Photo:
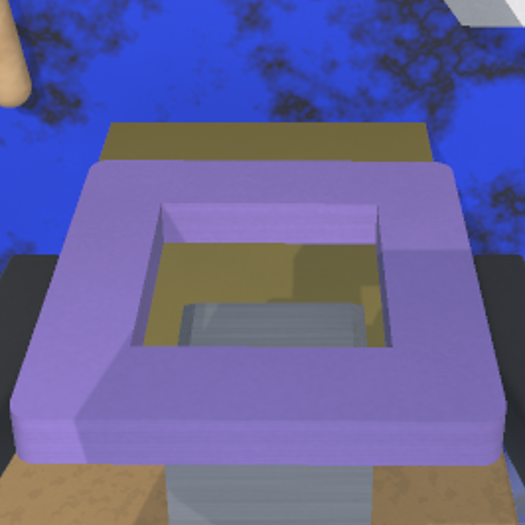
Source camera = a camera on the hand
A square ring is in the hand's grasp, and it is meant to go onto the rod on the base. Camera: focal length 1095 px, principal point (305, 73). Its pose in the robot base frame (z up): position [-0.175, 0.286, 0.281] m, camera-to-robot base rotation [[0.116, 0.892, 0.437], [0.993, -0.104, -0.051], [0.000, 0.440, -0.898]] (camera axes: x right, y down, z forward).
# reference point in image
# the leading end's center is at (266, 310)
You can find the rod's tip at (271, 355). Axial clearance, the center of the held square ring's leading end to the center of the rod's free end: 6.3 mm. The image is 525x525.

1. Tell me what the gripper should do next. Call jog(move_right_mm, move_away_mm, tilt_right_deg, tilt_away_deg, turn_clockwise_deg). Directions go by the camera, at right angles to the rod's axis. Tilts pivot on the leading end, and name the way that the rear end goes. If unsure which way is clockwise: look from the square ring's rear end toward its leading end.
jog(0.5, -1.4, 0, 0, 0)
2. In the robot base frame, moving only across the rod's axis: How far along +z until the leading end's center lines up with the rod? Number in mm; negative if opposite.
1.4
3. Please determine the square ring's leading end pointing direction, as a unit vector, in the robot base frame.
[0.99, -0.12, 0.00]
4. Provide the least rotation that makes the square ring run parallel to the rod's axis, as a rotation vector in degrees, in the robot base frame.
[0, 0, 0]
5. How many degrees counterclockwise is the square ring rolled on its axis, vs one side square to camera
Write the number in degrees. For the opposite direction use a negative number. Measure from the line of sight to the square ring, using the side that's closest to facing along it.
-2
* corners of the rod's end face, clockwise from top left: (195, 303), (350, 303), (357, 414), (179, 414)
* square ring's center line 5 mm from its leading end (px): (265, 279)
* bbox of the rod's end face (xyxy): [179, 303, 357, 414]
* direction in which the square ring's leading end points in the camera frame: [-0.01, 0.90, 0.44]
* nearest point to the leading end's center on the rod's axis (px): (270, 317)
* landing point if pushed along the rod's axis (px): (266, 348)
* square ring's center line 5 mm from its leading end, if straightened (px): (265, 279)
